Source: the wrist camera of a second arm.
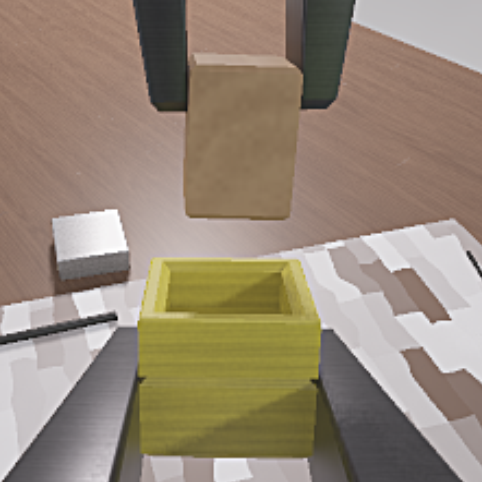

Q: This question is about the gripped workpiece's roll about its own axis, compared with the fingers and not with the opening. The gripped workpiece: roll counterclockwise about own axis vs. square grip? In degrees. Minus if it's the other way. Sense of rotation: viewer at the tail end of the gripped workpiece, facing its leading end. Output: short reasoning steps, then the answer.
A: Across its leading end, its midline runs from (189, 204) to (276, 206)
Square in the fingers, that would run from (189, 204) to (276, 206)
So it's rolled about 0°
=> 0
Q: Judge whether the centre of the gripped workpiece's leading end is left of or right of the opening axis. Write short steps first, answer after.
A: Leading end at (232, 205), opening at (227, 285)
Gap along the axis ≈ 9.7 mm
Pushed straight in, it lands at (231, 259)
Its miss has a component of 3.7 px right
Scale that way ≈ 6.11 px/mm
Offset = 3.7 / 6.11 = 0.6 mm
=> Right
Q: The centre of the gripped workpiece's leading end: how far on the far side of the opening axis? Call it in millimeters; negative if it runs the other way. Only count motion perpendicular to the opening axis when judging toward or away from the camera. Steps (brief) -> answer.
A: Leading end at (232, 205), opening at (227, 285)
Gap along the axis ≈ 9.7 mm
Pushed straight in, it lands at (231, 259)
Its miss has a component of 25.5 px away from the camera
Scale that way ≈ 2.2 px/mm
Offset = 25.5 / 2.2 = 11.6 mm
=> 11.6
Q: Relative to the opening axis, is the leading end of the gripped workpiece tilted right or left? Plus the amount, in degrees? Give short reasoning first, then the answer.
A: Leading end at (232, 205)
20 mm back along its center line: (240, 83)
If it were straight, that would be at (235, 83)
The difference has a component of 4.8 px right
At about 6.37 px/mm, that's 4.8 / 6.37 = 0.8 mm
Its tail end leans asin(0.8 / 20) = 2° that way, so its leading end points left
=> 2° left
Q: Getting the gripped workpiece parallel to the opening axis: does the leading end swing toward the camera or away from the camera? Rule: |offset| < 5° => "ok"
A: ok
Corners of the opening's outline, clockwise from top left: (170, 263), (281, 264), (294, 310), (163, 309)
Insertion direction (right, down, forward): [0.00, 0.94, 0.33]
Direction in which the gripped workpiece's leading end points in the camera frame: [-0.04, 0.93, 0.36]
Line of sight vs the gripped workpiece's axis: 73°
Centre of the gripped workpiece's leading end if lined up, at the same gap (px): (228, 226)
